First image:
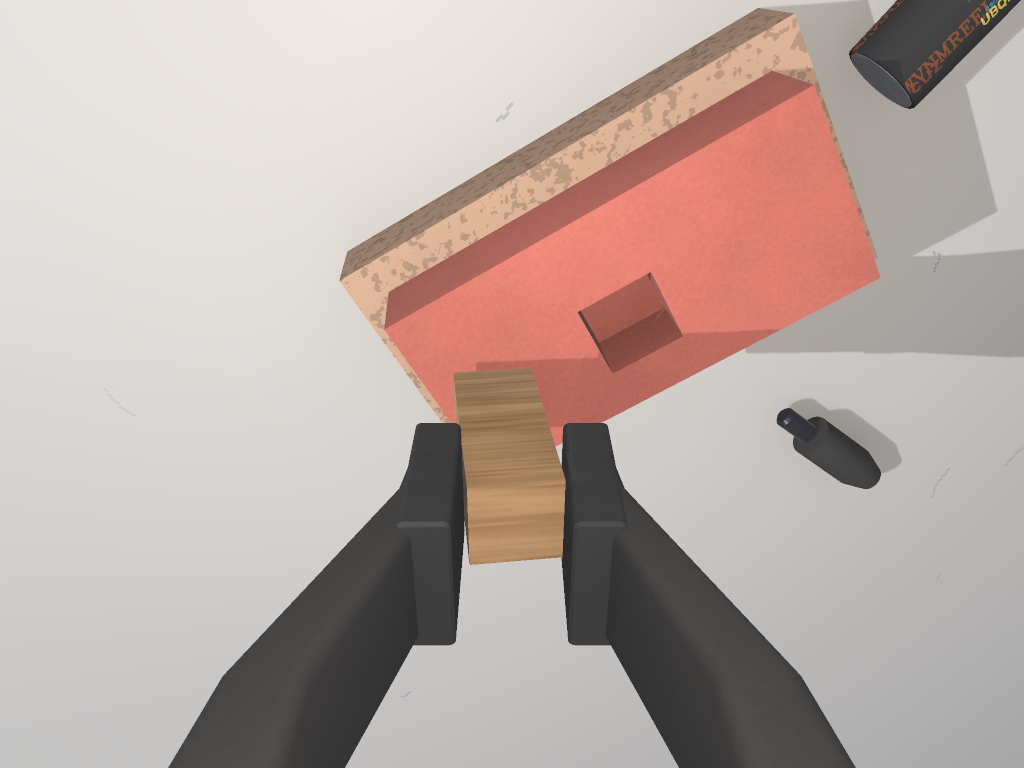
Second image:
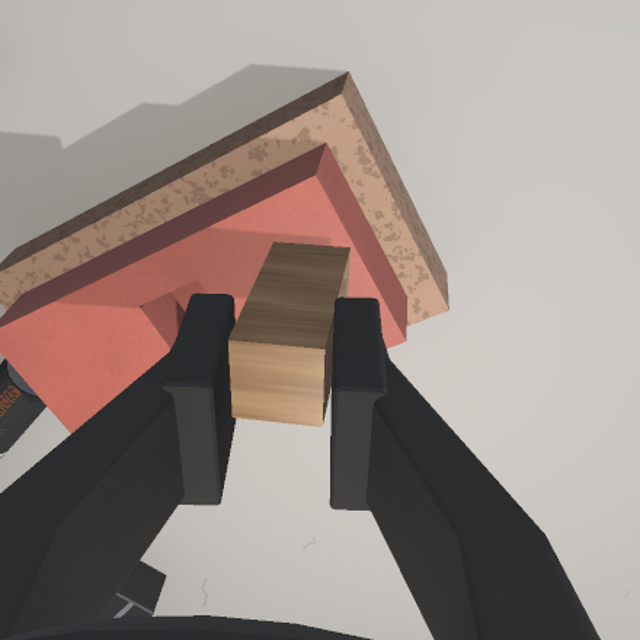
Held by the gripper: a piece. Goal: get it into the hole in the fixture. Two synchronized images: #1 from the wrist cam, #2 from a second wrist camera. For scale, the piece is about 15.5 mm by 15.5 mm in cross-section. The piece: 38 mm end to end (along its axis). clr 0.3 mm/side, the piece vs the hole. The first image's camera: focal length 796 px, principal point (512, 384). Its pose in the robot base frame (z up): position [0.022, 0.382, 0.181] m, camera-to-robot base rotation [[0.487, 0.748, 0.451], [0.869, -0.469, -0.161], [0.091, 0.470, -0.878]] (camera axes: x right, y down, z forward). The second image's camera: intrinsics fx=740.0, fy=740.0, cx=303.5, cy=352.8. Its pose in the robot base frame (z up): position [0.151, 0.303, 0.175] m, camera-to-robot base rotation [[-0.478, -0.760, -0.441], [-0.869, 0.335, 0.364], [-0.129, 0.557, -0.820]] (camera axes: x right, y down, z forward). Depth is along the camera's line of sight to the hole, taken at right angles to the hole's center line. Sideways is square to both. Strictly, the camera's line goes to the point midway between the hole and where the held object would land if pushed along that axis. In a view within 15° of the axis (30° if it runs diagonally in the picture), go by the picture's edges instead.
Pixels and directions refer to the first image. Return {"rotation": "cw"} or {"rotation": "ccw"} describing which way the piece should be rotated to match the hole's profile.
{"rotation": "ccw"}
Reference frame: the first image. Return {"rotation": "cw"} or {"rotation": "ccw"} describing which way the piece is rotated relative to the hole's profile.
{"rotation": "cw"}
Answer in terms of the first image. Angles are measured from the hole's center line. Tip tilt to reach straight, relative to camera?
2° away from the camera.
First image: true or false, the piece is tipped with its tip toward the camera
true
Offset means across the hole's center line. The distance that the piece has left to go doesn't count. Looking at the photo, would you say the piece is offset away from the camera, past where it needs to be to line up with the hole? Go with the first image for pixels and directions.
Yes
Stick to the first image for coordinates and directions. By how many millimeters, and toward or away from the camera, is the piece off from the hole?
5.6 mm away from the camera.
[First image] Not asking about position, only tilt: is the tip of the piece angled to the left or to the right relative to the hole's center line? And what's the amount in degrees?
1° left
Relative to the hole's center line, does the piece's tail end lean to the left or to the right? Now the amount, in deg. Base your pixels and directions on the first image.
1° right
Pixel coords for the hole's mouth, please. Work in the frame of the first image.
(631, 324)
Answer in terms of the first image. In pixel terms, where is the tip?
(493, 404)
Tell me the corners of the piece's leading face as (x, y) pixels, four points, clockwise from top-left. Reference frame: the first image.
(453, 372), (531, 368), (530, 434), (455, 439)
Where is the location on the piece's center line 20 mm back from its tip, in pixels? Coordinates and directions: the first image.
(504, 461)
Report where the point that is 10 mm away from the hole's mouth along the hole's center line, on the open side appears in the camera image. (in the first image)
(643, 346)
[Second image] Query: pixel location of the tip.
(311, 279)
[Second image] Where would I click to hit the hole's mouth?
(188, 321)
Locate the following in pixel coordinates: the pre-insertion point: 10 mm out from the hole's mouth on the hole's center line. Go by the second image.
(176, 346)
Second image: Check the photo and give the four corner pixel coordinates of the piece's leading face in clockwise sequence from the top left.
(273, 241), (350, 247), (347, 315), (274, 308)
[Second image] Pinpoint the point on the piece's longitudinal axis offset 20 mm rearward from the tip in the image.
(294, 329)
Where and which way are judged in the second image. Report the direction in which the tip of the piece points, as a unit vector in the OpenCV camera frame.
[0.16, -0.54, 0.83]
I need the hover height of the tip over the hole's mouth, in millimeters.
3.6
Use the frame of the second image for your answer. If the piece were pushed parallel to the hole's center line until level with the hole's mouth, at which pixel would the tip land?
(313, 271)
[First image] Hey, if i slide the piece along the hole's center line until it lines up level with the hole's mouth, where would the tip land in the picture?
(491, 395)
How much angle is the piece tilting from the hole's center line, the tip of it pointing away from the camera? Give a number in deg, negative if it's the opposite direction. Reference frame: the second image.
1
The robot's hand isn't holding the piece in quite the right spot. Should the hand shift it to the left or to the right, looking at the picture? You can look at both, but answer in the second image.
It should shift it to the left.
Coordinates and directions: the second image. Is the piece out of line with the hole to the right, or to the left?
right
